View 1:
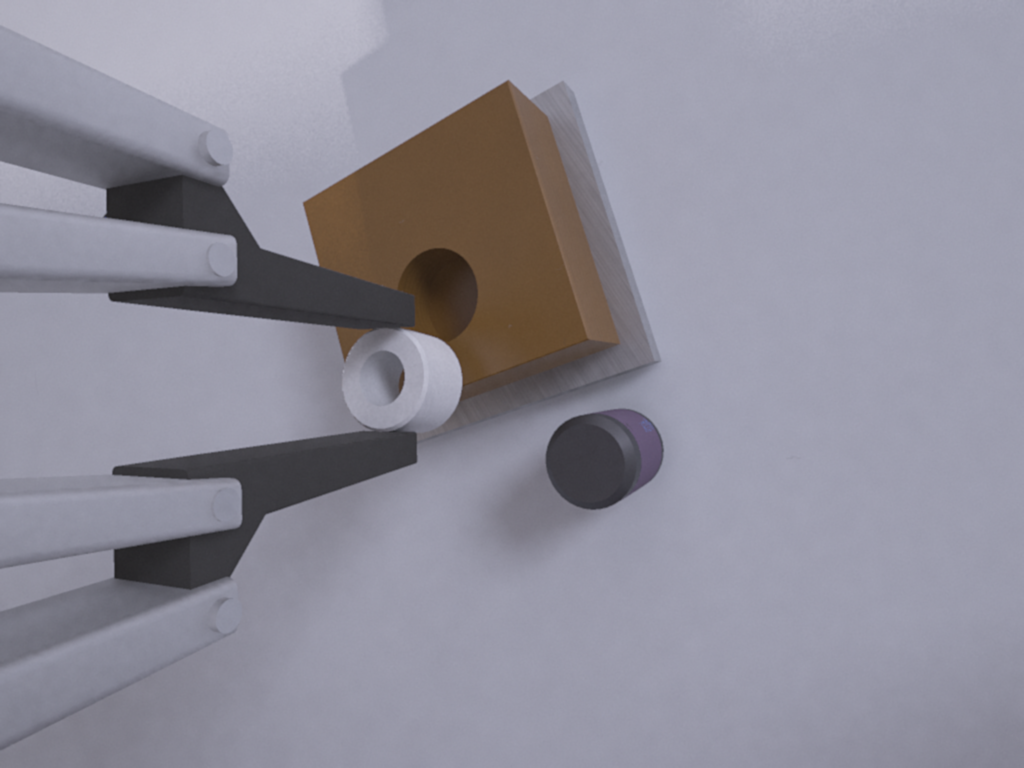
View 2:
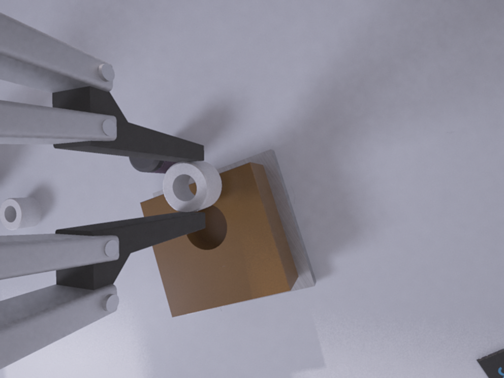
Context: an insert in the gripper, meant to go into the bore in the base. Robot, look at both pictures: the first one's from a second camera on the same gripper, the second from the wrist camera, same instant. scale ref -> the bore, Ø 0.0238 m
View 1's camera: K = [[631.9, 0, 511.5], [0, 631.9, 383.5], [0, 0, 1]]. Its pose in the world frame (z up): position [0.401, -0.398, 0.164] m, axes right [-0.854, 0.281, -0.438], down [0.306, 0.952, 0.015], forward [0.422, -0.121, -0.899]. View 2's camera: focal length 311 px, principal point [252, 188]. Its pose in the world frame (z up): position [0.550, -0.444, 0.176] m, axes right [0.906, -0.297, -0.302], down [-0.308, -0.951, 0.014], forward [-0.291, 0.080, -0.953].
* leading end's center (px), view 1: [419, 383]
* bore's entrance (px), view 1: [435, 296]
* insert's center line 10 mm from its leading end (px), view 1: [394, 380]
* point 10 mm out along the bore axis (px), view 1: [412, 291]
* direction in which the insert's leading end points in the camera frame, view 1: [0.43, 0.08, 0.90]
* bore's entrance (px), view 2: [205, 226]
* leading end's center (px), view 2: [199, 184]
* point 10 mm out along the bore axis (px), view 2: [196, 229]
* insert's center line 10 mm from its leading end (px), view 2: [189, 186]
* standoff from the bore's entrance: 6.8 mm
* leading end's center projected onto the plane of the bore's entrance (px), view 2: [205, 184]
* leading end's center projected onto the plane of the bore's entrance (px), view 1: [435, 383]
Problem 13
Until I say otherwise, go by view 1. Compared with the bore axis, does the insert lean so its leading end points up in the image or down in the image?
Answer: down
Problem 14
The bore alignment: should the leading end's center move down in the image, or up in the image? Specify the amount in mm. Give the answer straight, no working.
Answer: up, 21.5 mm
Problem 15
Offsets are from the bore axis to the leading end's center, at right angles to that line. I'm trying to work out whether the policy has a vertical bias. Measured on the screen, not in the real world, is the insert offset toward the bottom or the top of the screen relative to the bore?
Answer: Bottom
